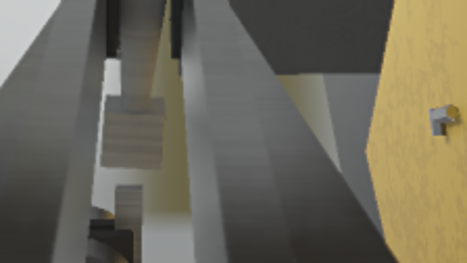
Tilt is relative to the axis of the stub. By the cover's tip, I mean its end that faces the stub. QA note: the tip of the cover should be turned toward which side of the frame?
Right
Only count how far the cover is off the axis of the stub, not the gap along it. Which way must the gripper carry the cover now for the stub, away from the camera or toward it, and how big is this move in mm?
Away from the camera, 1 mm.
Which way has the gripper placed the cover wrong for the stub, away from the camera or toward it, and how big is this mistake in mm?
Toward the camera, 1 mm.
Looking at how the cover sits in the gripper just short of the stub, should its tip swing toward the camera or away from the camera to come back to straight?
Its tip should swing 4° away from the camera.
